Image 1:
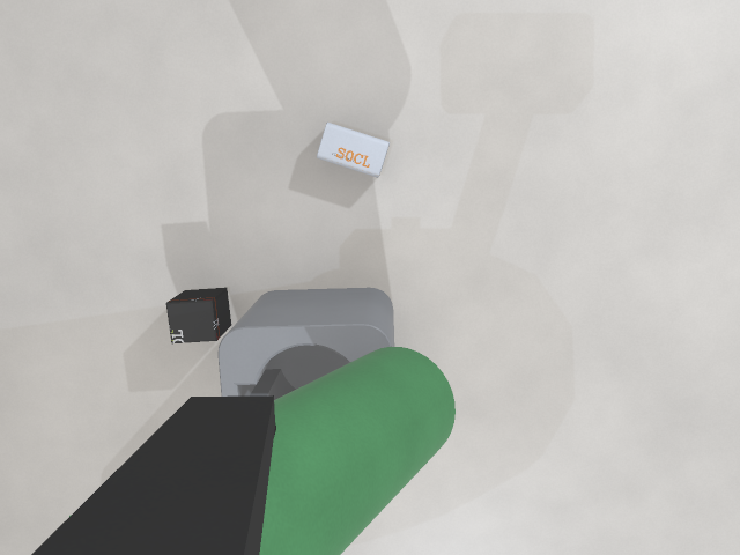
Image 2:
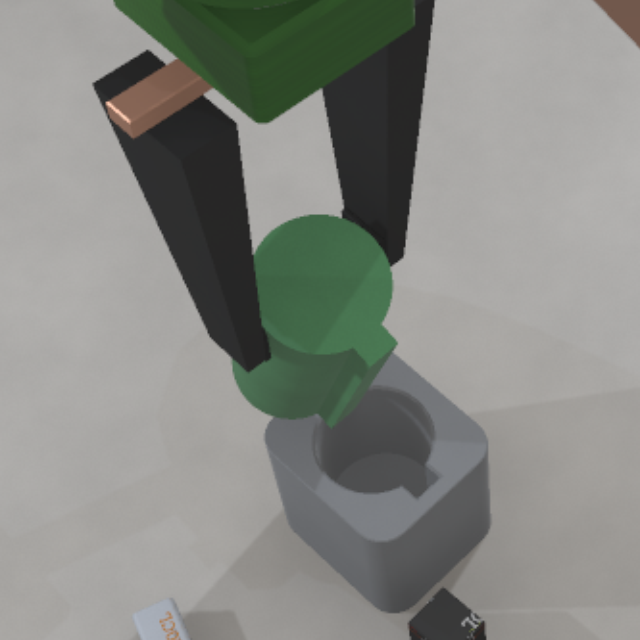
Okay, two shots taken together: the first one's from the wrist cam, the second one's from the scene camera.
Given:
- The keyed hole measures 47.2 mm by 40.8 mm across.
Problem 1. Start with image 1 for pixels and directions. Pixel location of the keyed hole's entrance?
[308, 398]
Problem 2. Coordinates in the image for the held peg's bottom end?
[398, 404]
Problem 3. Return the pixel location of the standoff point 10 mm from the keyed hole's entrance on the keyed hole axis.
[304, 408]
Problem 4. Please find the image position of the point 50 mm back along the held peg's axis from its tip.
[331, 453]
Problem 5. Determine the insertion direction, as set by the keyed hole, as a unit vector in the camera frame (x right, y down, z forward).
[0.04, -0.19, 0.98]
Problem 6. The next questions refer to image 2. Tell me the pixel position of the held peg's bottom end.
[291, 361]
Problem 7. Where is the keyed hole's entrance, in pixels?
[373, 439]
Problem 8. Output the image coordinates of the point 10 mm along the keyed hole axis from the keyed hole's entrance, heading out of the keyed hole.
[371, 425]
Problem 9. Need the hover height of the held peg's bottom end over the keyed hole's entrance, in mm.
19 mm
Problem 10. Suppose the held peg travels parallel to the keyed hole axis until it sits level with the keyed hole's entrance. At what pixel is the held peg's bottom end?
[297, 388]
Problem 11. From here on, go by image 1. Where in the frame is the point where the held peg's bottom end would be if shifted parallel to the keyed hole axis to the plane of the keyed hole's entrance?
[398, 384]
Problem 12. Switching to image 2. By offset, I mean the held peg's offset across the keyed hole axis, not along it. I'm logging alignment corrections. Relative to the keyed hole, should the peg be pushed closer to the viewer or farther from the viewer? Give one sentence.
It should be pushed closer to the viewer.
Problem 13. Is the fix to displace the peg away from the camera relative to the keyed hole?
No
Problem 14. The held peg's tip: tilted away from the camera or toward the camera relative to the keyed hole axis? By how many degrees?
Away, 21 degrees
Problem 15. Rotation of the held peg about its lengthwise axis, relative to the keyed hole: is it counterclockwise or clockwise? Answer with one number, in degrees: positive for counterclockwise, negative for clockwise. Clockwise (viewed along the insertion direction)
-2
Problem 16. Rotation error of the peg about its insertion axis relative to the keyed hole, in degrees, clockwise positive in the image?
+2
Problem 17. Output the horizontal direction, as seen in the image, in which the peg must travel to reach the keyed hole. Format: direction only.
right
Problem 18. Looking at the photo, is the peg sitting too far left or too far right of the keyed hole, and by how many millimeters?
Too far left, 22 mm
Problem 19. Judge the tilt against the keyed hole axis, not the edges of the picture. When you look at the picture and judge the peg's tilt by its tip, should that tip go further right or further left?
The tip should go further right.
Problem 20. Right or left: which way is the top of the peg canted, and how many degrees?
Right, 7 degrees
